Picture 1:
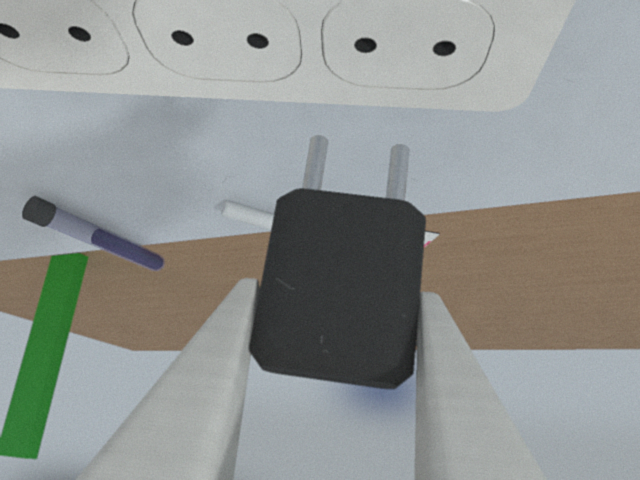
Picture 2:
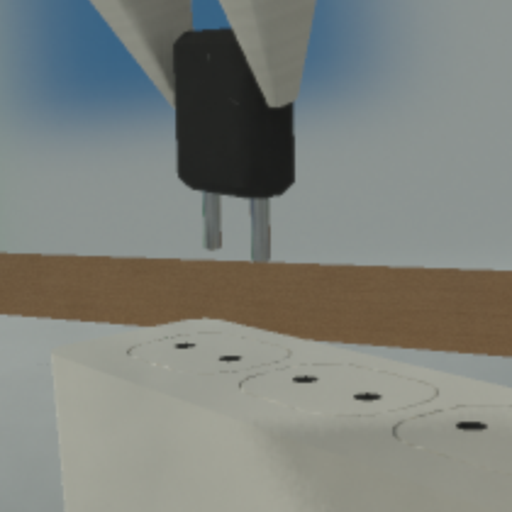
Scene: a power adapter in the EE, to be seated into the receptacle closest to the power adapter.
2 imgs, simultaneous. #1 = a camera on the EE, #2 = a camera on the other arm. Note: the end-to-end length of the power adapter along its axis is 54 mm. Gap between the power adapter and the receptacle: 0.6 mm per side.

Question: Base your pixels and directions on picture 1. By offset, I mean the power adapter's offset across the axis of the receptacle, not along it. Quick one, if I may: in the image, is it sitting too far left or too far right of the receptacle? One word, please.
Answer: left
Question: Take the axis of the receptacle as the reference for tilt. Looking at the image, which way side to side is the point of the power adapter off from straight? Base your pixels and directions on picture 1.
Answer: Right
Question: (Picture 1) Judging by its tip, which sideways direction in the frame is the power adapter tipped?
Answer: Right
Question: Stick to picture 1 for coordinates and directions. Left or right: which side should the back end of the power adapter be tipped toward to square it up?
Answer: Right
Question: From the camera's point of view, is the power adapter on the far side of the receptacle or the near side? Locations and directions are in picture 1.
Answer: The far side
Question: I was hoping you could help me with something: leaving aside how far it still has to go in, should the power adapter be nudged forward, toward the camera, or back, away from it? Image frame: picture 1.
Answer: forward
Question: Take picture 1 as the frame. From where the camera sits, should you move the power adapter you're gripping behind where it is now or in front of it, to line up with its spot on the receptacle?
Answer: In front
